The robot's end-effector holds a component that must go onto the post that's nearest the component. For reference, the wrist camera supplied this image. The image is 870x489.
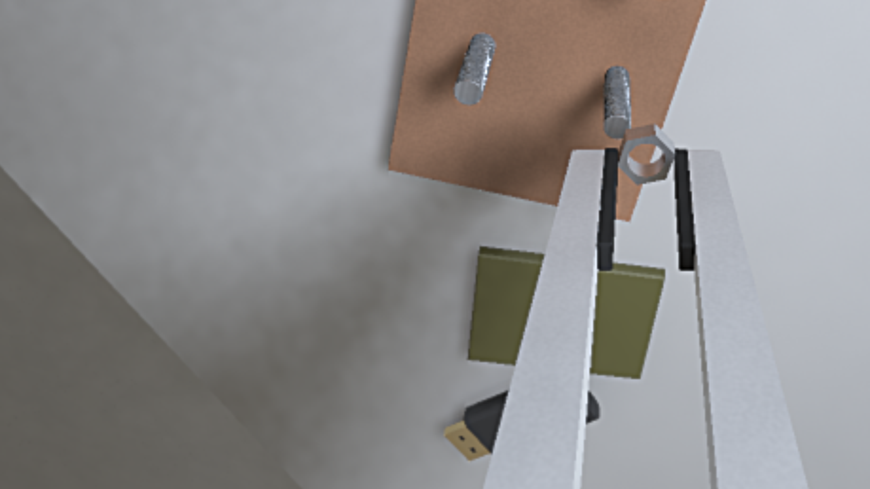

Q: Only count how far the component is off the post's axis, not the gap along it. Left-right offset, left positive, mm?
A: -5.5 mm
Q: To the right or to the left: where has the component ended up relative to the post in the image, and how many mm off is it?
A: To the right, 5.5 mm
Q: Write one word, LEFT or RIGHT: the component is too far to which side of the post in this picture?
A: RIGHT
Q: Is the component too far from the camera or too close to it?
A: Too close to the camera, by 3.8 mm.
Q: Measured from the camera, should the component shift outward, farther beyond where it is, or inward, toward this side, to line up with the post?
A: Outward
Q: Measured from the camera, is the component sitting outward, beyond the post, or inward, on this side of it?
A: Inward
